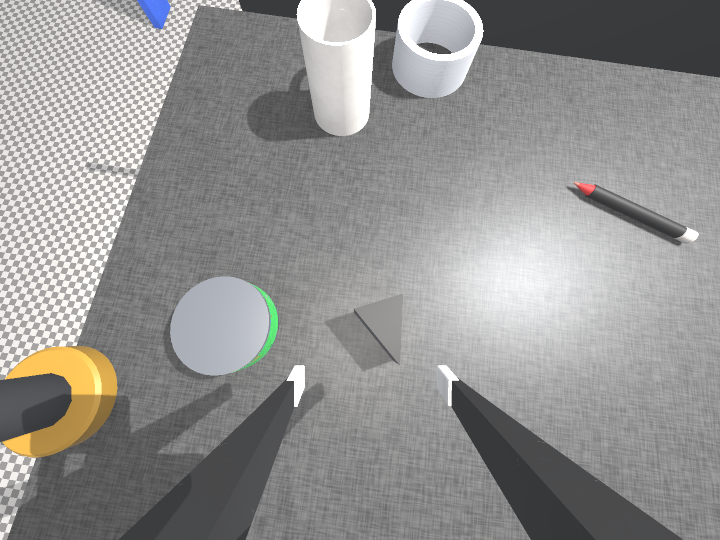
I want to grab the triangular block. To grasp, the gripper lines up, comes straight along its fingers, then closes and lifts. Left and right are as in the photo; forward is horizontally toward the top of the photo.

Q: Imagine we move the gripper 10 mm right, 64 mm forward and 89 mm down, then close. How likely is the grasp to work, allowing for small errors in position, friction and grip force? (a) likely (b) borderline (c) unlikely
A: b

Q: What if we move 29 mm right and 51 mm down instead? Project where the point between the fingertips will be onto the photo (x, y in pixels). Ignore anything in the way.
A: (405, 366)

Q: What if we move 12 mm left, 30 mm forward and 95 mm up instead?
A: (346, 310)
